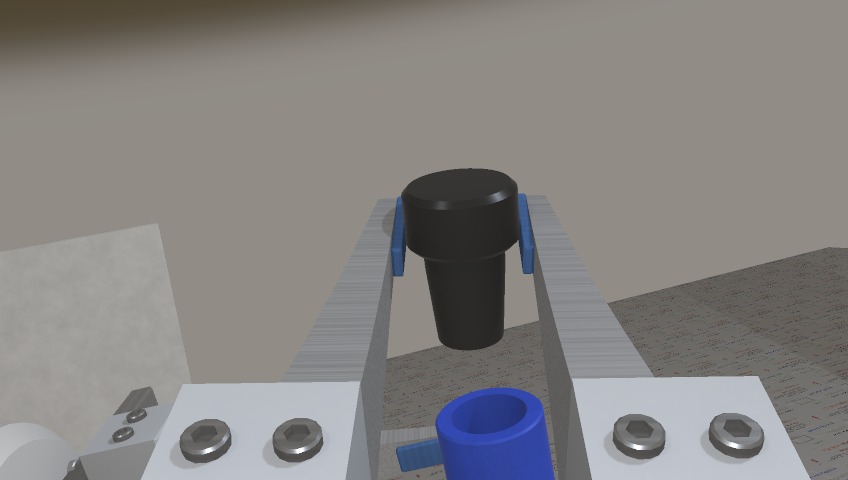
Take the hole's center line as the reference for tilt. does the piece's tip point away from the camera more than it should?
yes

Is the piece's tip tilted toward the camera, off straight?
No.

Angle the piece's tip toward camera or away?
toward

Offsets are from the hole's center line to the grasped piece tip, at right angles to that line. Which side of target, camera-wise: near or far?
Near.

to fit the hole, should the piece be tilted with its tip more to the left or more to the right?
right

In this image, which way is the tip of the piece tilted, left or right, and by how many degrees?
Left, 5.2 degrees

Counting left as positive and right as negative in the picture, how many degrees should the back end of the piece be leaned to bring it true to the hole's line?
5.2°
